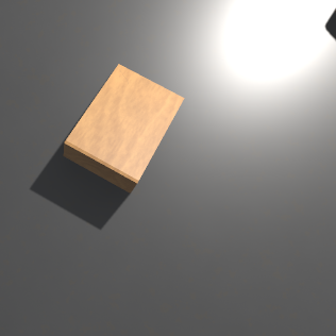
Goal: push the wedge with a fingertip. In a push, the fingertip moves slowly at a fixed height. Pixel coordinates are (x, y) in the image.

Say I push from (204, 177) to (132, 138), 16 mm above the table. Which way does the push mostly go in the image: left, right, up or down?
left

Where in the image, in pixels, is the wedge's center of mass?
(118, 135)

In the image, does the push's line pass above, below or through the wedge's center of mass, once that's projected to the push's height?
Through it

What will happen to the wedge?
It slides along with almost no turn.
